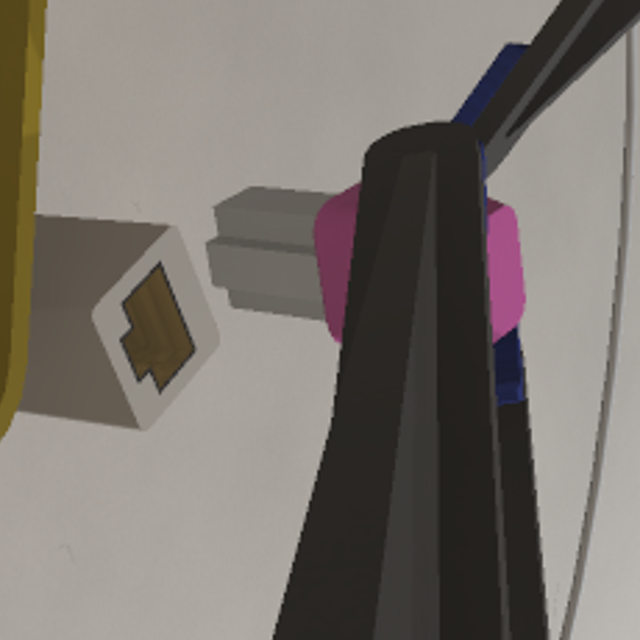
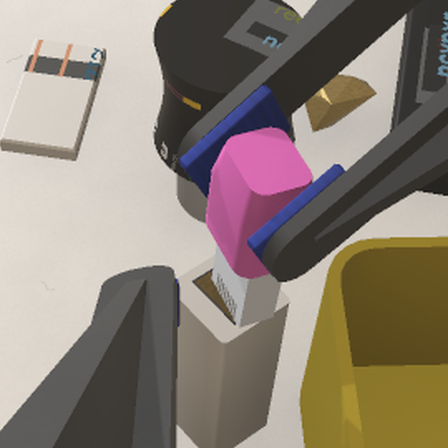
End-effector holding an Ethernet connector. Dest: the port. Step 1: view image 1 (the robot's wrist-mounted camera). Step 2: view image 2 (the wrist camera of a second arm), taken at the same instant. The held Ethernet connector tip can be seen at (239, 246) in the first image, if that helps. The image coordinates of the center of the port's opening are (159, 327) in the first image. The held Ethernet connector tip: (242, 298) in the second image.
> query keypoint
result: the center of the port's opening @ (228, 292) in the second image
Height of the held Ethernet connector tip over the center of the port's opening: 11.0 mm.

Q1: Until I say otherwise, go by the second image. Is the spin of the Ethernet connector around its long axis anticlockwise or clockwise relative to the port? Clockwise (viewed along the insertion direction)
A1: clockwise

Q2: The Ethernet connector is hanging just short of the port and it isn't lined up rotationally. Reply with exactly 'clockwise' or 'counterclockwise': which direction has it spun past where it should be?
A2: clockwise

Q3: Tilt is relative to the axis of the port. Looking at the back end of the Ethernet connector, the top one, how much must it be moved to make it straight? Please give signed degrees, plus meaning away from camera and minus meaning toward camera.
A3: -2°

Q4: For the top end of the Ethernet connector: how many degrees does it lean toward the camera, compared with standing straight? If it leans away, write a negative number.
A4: -2°

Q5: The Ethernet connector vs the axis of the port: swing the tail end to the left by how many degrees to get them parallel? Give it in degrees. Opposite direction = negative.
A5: +3

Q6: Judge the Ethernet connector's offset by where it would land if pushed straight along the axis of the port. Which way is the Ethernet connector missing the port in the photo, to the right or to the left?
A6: It's missing it to the right.

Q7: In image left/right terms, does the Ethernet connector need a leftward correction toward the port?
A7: Yes

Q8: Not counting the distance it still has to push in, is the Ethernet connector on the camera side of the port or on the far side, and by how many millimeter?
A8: On the camera side, 9.6 mm.
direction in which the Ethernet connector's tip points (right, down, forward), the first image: [-0.84, -0.08, 0.53]
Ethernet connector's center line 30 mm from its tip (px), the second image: (266, 171)
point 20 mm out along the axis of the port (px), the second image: (236, 220)
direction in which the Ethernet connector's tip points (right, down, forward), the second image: [-0.08, 0.49, 0.87]
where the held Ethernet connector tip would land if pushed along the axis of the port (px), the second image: (237, 335)
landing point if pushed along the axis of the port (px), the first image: (159, 239)

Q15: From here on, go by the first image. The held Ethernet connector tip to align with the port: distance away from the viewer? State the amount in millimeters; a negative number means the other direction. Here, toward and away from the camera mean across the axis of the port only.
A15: +1.8

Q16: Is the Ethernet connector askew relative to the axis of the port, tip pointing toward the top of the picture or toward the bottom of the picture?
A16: up

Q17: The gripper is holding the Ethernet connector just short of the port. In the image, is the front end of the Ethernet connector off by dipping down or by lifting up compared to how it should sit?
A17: up
